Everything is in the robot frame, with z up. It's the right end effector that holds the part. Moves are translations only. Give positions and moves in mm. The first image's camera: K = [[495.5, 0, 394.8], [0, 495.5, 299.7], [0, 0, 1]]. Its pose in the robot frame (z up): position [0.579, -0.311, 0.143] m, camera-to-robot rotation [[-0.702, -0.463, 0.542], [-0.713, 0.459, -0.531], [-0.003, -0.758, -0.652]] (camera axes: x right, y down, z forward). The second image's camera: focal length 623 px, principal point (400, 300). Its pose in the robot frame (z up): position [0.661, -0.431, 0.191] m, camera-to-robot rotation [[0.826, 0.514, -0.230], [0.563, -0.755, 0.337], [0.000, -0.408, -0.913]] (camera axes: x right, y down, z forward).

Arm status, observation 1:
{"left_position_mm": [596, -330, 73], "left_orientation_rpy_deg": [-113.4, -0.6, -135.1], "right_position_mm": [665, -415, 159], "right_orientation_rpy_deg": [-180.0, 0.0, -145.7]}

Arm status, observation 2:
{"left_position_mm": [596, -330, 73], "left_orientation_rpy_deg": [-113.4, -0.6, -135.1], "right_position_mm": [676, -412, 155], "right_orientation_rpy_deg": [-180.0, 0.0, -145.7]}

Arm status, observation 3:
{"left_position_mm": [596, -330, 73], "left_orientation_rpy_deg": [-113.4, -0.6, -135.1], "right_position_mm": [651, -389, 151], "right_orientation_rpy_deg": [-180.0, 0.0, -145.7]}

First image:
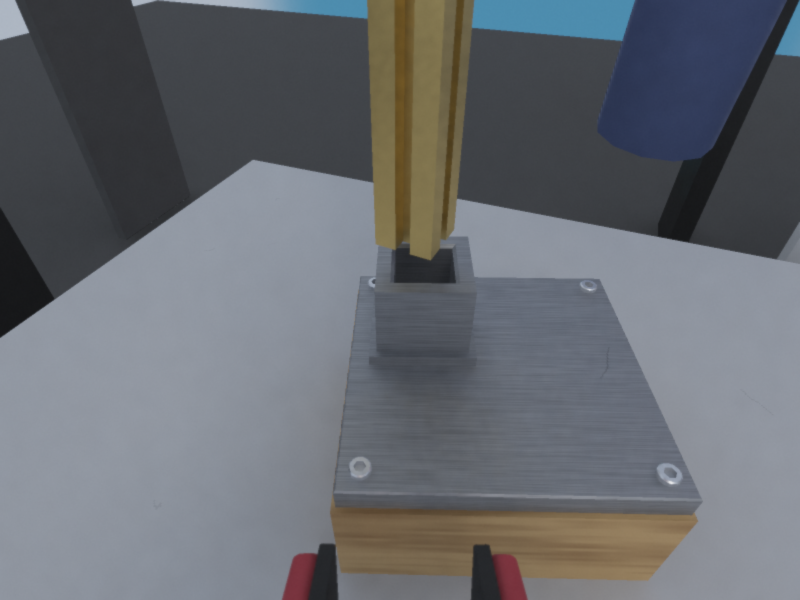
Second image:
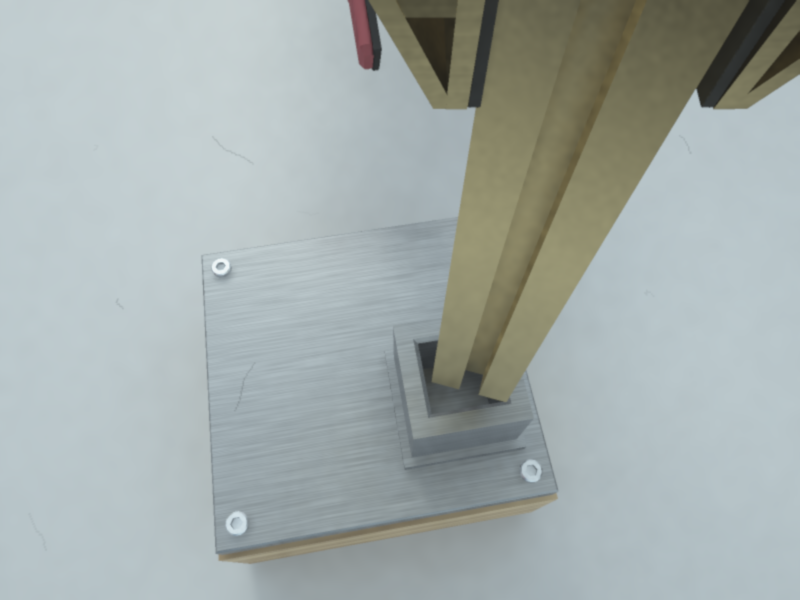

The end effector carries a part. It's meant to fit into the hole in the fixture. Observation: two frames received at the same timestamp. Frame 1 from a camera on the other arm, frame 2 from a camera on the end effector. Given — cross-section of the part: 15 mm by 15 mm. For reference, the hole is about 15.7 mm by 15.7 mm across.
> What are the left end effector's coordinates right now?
[596, -330, 73]
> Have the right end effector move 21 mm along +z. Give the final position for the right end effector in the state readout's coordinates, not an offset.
[651, -389, 172]
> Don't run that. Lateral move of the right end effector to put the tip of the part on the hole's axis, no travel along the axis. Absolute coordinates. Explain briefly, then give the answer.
Now at [651, -389, 151]
Move by [-2, -2, 0]
x: 651 - 2 = 649
y: -389 - 2 = -391
z: 151 + 0 = 151
=> [649, -391, 151]
